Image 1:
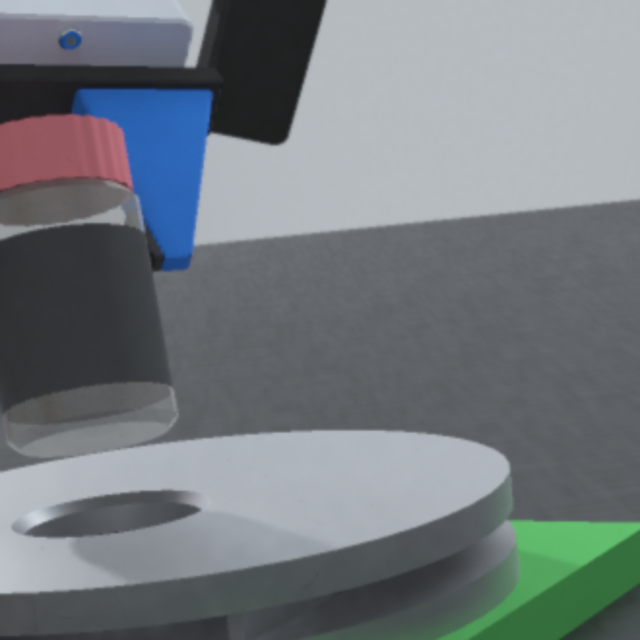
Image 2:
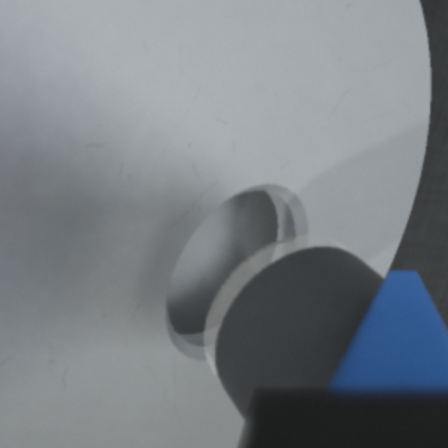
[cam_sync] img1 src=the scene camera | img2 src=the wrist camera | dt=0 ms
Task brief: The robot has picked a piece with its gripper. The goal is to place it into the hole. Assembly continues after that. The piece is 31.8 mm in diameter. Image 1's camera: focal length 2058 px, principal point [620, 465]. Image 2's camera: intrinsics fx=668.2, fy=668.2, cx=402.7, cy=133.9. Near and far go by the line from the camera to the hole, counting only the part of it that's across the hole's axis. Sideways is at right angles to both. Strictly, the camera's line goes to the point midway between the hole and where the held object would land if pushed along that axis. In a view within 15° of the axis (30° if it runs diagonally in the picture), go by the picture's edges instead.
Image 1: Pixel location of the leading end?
[95, 439]
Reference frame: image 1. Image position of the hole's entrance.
[112, 512]
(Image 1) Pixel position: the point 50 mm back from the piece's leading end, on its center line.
[50, 186]
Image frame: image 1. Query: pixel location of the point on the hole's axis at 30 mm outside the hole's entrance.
[90, 356]
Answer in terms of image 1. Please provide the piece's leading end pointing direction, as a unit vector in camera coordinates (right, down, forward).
[0.20, 0.97, -0.12]
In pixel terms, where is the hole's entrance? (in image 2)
[244, 272]
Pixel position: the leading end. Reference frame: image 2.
[284, 309]
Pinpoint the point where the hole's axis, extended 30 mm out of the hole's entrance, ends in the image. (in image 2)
[362, 339]
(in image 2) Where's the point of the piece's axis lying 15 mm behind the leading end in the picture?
[323, 353]
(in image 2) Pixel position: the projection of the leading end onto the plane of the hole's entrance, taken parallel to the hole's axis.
[233, 279]
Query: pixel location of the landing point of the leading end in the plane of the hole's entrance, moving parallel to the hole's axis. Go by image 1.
[105, 510]
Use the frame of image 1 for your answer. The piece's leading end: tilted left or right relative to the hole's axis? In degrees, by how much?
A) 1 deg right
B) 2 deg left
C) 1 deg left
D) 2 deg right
D
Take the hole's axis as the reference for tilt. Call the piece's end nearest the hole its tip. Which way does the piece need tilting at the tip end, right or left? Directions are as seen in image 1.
Left
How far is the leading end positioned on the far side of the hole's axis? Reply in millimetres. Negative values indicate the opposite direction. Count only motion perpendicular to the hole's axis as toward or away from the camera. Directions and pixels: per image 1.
2.7
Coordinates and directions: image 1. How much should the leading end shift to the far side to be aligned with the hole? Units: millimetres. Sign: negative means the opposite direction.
-2.7
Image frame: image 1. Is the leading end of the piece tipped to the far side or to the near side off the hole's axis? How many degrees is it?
near side, 20 deg
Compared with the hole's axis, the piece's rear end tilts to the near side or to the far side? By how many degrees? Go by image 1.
far side, 20 deg
